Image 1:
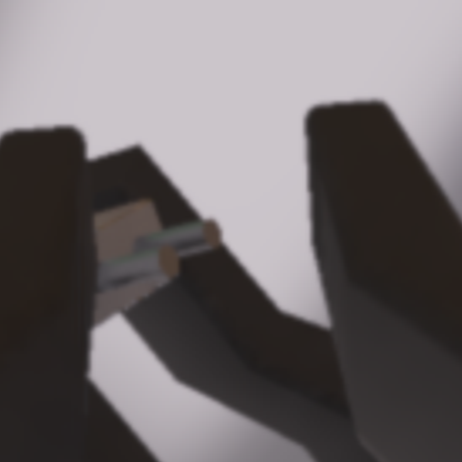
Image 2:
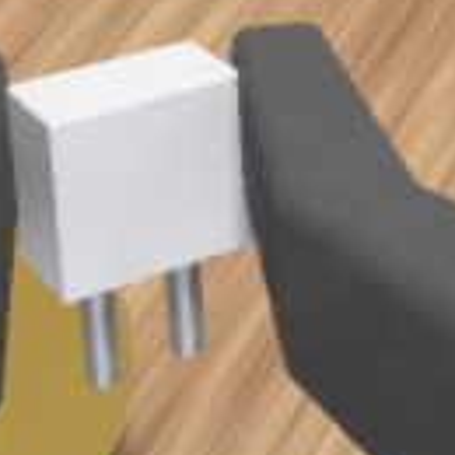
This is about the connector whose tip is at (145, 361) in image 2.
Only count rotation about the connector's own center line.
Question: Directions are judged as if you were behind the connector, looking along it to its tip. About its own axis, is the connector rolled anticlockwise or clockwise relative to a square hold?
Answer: Anticlockwise
